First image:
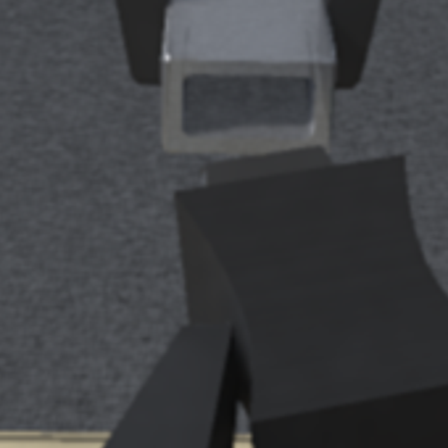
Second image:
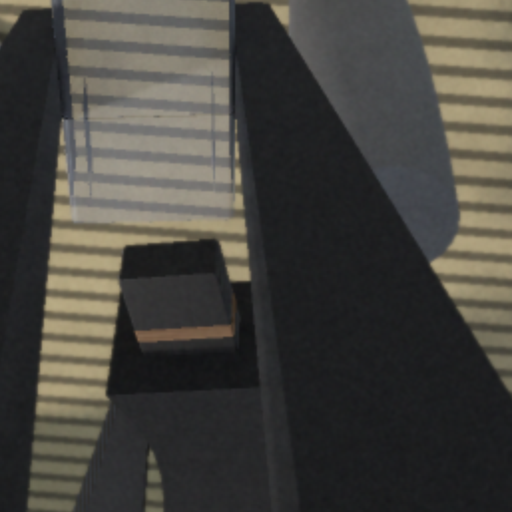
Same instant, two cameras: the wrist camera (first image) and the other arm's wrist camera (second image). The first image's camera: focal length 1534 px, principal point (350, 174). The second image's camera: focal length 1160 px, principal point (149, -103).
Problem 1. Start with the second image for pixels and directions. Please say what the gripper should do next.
Swing the held object's tail end 10° left, pivoting on its tip. Twist it 6° clockwise, as seen from its tail end. Shift the held object 1.4 mm left and 1.4 mm to the near side. Then push it straight in.

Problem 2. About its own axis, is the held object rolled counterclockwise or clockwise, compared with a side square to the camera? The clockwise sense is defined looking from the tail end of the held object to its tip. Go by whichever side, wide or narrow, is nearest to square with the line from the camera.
Counterclockwise

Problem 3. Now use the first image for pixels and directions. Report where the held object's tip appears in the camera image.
(264, 177)

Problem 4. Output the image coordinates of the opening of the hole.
(248, 107)

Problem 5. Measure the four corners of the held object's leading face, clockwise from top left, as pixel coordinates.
(203, 163), (321, 144), (323, 191), (208, 210)

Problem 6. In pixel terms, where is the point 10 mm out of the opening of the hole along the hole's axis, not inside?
(249, 151)

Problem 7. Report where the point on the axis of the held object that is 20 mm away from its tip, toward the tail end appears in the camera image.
(314, 290)

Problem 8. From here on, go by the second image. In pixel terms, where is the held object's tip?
(168, 258)

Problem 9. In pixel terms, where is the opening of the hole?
(152, 187)

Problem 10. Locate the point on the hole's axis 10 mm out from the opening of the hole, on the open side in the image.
(155, 253)

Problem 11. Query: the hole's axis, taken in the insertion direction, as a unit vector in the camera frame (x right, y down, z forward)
[-0.04, -0.86, -0.50]

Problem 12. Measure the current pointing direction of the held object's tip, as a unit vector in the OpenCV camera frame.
[-0.22, -0.84, -0.50]

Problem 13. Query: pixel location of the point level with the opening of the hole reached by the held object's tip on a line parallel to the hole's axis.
(165, 177)

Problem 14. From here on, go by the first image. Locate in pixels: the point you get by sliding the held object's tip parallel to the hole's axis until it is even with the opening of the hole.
(261, 120)
